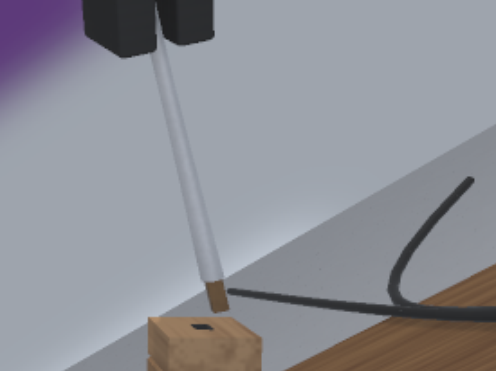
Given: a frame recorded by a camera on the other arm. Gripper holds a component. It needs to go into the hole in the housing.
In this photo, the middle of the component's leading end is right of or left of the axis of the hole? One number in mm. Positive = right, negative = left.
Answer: 2.7
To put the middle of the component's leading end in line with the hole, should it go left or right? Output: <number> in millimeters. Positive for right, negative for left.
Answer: -2.7
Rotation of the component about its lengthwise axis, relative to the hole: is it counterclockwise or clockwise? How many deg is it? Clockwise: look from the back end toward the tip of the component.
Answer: Can't tell exactly from this view: probably between 29.0° clockwise and 2.0° counterclockwise. A closer look or another angle would help.
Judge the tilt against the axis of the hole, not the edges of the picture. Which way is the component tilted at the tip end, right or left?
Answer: Right
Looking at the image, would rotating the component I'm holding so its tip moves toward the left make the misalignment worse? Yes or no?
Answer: No
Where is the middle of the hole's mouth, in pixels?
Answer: [202, 326]
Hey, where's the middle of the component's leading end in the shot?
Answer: [220, 310]
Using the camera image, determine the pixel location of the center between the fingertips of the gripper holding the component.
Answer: [146, 38]
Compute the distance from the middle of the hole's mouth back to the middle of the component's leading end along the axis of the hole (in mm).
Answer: 2.7 mm
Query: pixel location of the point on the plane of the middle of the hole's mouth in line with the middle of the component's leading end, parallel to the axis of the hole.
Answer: [219, 327]
